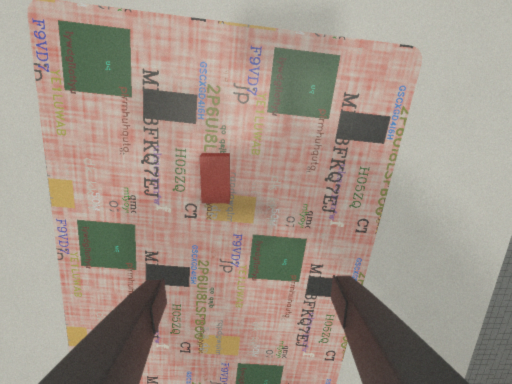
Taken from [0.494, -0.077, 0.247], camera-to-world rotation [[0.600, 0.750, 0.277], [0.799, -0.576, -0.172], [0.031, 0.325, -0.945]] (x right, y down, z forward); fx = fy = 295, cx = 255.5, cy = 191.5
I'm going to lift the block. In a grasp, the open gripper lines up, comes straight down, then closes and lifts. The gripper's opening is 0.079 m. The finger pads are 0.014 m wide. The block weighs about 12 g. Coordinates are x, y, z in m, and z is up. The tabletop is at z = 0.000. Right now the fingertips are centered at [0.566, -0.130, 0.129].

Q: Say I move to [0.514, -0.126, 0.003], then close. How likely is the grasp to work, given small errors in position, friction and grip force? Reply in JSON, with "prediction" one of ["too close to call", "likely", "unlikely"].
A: {"prediction": "too close to call"}
